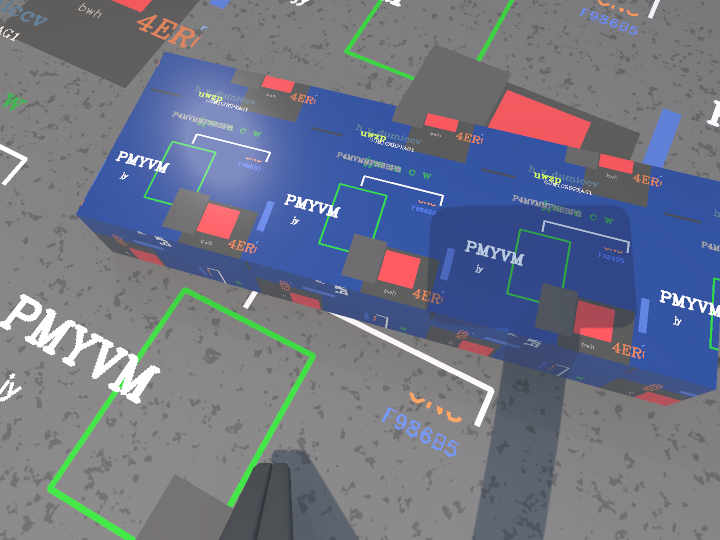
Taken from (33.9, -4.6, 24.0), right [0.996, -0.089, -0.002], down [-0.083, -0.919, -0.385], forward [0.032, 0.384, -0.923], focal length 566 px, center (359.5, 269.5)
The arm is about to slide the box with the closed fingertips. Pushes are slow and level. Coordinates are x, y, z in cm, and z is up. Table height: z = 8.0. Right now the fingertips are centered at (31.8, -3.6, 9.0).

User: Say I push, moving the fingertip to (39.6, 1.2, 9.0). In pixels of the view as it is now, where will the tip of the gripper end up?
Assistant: (541, 266)

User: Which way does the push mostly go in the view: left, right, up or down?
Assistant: right

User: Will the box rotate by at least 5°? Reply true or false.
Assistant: true
